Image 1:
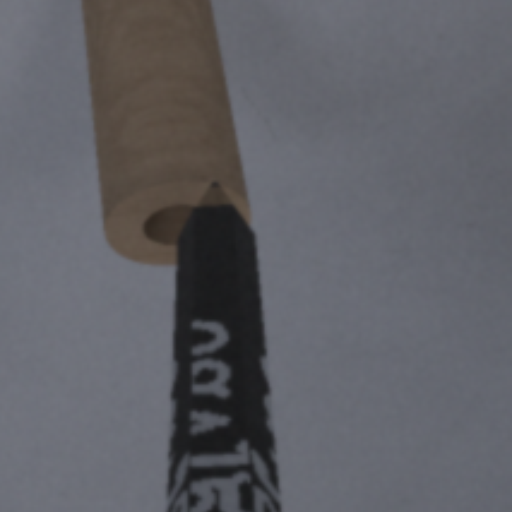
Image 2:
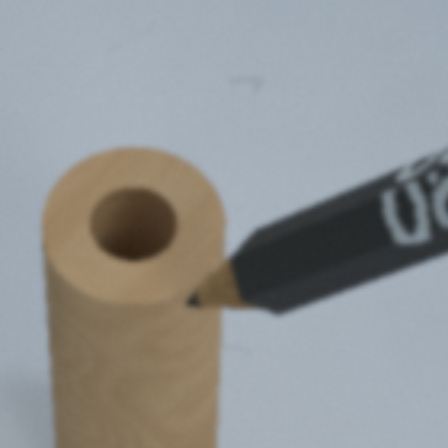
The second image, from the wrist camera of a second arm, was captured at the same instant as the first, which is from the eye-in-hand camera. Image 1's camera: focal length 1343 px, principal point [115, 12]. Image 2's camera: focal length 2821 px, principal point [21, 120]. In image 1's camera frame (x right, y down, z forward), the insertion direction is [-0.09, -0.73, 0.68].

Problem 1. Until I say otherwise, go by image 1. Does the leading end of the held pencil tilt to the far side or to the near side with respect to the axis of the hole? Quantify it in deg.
33 deg to the far side
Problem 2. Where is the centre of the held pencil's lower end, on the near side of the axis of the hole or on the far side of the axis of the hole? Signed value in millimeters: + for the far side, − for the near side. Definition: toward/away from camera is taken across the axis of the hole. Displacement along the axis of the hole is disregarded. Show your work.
Image 1: leading end at [214, 184], hole at [177, 225]
Image 2: leading end at [189, 303], hole at [133, 224]
Let g be the gap along the axis, d the offset away from image 1's camera, and s the offset to the right in image 1
s ≈ 5.7 mm
In image 1 it looks -4.5 mm out along the axis: 0.83 g + 0.55 d - 0.01 s = -4.5
In image 2 it looks 5.9 mm across the axis (right is positive): -0.81 d - 0.59 s = 5.9
Solving: g = 2.2 mm, d = -11.4 mm
Answer: -11.4
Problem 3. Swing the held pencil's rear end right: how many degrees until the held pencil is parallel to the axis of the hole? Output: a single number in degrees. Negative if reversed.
4
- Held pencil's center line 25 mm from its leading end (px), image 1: [217, 269]
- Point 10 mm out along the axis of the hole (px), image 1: [186, 288]
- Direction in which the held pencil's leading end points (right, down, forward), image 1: [0.06, -0.26, 0.96]
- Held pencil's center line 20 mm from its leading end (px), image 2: [286, 265]
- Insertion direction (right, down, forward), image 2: [0.04, 0.55, 0.83]
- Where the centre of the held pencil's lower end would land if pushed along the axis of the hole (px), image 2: [189, 313]
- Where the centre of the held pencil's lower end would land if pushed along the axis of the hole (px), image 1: [212, 170]
